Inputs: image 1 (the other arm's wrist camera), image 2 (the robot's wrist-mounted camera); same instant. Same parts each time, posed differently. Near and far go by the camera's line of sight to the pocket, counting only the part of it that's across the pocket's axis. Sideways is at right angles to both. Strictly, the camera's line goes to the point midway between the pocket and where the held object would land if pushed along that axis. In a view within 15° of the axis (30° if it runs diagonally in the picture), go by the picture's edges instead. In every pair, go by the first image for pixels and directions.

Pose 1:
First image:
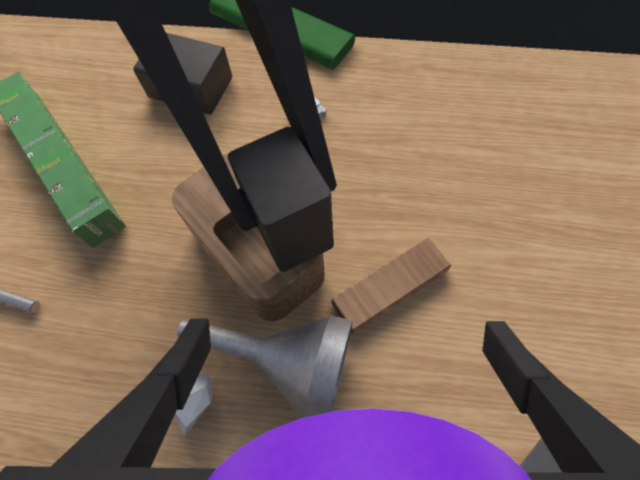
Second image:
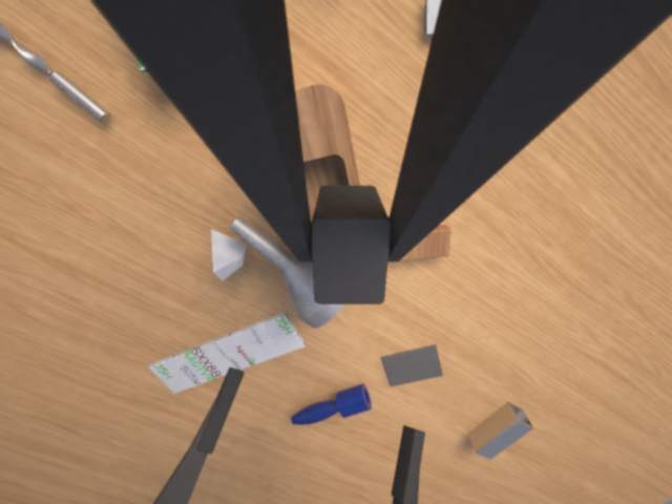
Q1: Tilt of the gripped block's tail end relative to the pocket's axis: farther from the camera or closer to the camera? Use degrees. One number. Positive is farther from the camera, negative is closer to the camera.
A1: 1

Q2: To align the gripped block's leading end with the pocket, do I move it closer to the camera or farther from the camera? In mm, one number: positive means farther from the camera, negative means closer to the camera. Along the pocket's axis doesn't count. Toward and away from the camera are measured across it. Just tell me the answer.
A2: 5.6

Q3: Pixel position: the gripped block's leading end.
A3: [291, 228]

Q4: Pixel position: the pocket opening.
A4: [260, 236]

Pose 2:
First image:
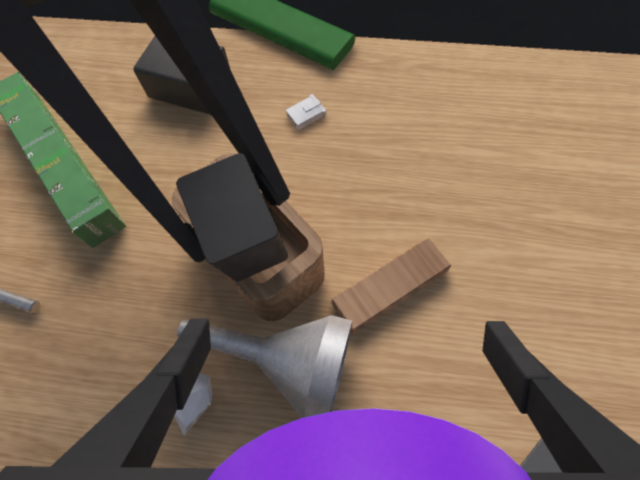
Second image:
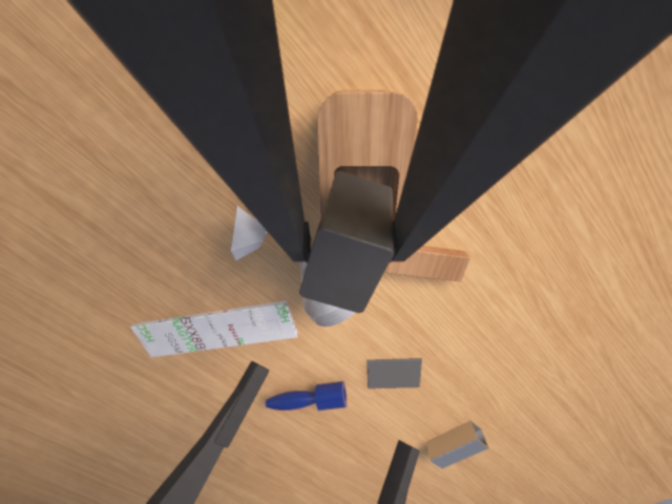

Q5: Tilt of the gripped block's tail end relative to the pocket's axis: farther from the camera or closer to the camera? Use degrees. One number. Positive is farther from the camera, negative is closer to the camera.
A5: -11

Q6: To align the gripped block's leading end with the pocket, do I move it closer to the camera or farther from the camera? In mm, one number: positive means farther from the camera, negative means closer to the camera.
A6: 1.5

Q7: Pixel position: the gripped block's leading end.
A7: [247, 236]

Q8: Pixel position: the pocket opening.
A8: [260, 236]

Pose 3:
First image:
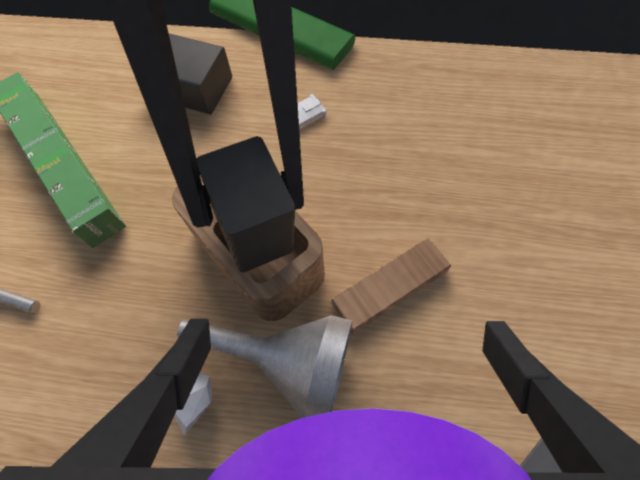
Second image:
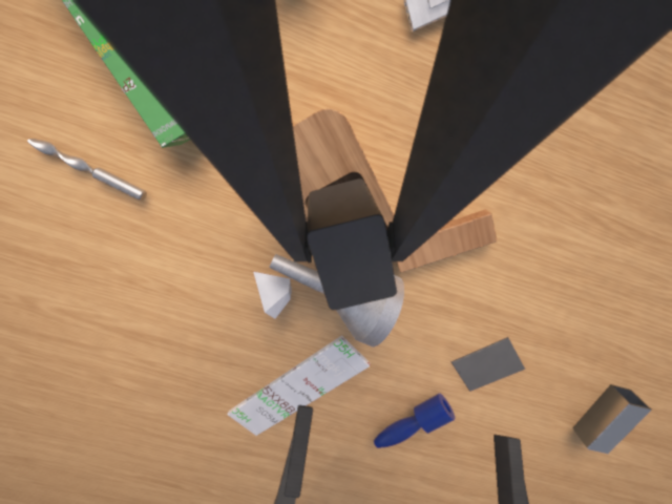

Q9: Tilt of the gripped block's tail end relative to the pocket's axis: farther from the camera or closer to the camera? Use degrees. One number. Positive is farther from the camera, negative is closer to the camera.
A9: -5

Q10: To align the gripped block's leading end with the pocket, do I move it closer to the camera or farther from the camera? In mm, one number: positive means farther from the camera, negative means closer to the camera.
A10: -1.7

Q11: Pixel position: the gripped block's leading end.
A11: [253, 230]

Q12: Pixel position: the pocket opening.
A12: [260, 236]

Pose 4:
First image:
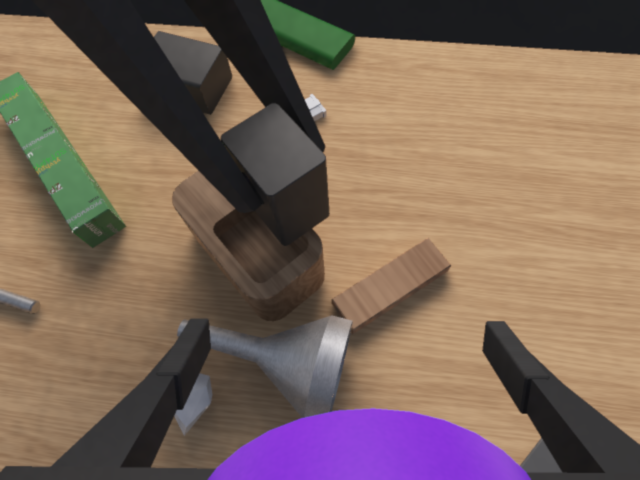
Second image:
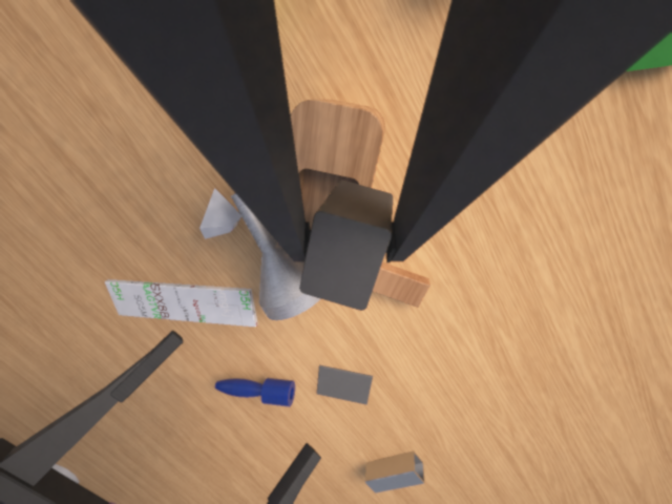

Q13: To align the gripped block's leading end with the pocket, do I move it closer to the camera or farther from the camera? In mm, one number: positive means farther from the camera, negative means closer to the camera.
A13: -8.8

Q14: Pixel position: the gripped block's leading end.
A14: [286, 204]

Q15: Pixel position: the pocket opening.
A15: [260, 236]

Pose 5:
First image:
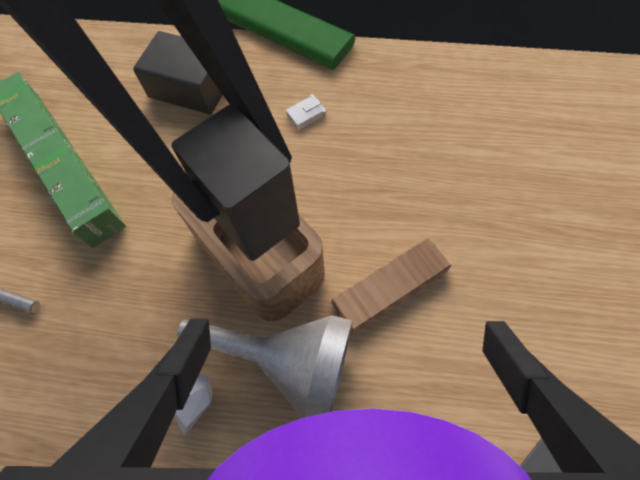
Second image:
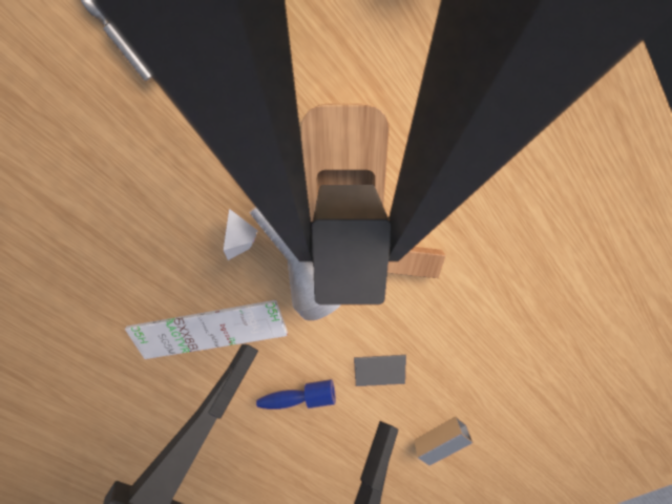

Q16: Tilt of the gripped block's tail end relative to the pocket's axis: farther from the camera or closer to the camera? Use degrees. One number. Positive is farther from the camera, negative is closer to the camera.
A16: 0

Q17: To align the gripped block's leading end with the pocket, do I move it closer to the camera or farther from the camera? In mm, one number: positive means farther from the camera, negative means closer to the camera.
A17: 0.0

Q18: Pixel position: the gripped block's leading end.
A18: [252, 215]

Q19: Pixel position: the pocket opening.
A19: [260, 236]
